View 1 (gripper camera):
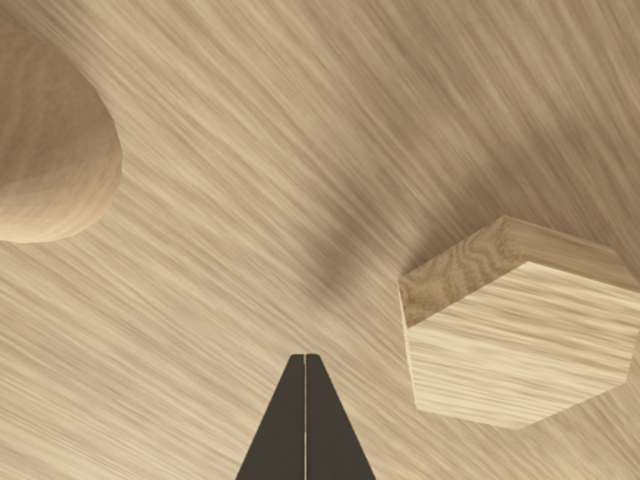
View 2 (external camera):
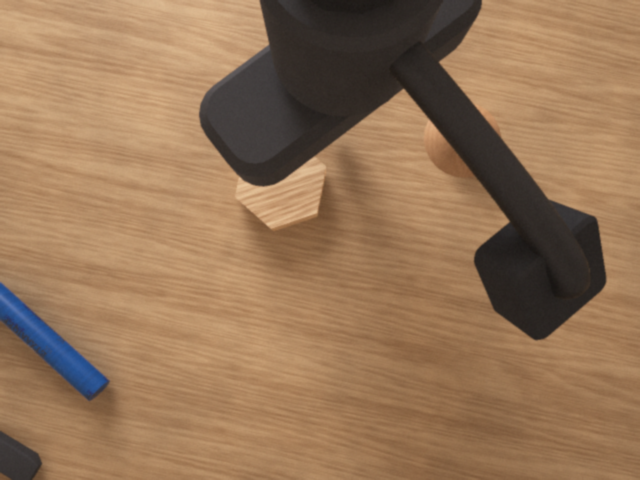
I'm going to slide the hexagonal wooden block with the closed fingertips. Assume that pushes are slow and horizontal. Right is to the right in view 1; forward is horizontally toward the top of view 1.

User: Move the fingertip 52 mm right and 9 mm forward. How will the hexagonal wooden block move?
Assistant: It slides along with almost no turn.
